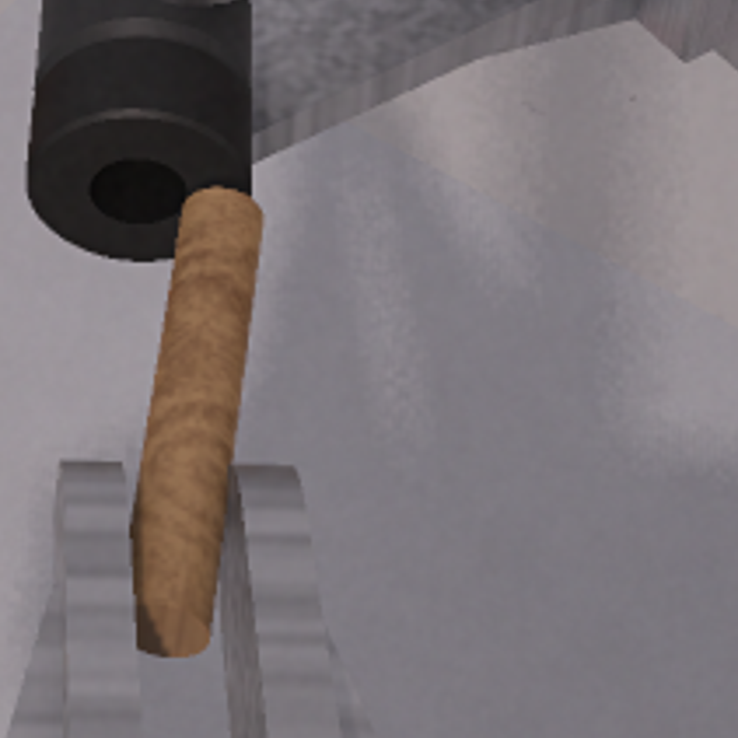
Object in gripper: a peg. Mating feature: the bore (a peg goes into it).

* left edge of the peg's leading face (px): [182, 211]
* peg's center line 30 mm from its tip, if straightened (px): [221, 604]
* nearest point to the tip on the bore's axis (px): [136, 239]
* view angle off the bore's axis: 48 degrees
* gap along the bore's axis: 4.4 mm

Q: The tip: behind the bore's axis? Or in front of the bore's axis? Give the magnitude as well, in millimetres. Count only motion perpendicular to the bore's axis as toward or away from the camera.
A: in front, 2.8 mm

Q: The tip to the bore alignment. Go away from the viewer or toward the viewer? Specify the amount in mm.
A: away, 2.8 mm

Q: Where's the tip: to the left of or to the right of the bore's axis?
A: right

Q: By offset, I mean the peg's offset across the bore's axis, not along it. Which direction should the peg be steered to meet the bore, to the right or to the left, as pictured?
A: It should be steered to the left.
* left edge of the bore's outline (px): [89, 190]

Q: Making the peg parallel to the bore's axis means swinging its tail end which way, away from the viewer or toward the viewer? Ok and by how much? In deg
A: away, 1 degree
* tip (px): [223, 215]
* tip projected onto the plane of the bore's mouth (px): [223, 168]
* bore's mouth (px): [138, 192]
